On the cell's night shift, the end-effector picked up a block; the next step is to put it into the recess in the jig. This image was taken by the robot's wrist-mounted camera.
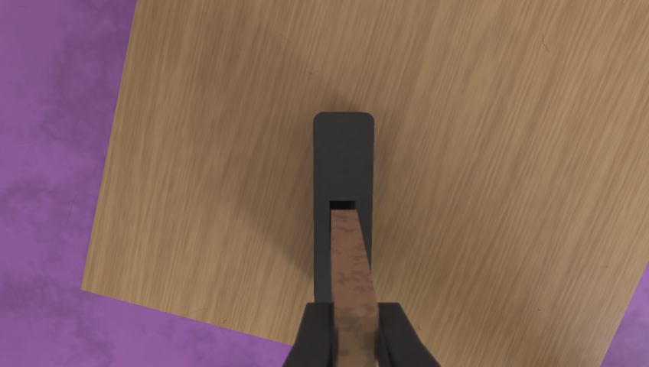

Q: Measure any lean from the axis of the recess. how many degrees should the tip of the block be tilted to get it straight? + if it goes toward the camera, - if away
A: -4.9°
